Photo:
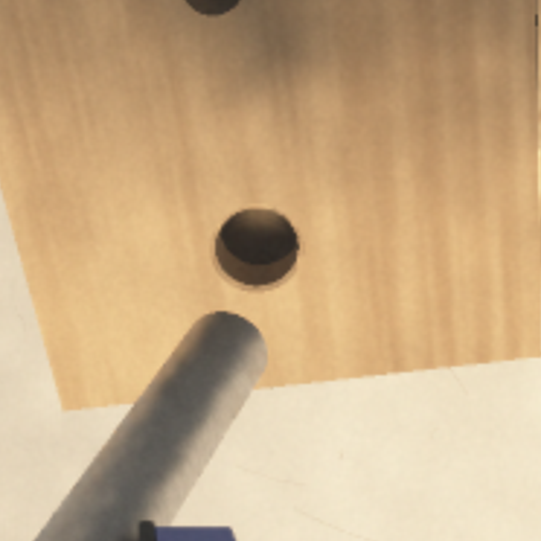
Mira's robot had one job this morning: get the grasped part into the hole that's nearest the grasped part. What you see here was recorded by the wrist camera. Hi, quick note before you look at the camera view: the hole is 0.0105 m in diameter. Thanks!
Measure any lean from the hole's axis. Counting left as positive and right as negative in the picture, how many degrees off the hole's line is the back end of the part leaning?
12°
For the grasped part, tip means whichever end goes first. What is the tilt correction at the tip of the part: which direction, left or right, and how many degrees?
Left, 12°
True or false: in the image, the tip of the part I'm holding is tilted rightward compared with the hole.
True
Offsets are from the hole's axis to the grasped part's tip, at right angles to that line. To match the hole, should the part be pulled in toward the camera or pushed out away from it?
Pushed out
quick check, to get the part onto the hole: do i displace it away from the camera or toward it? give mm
away from the camera, 9.6 mm
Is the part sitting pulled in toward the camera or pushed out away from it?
Pulled in toward the camera, 9.6 mm.
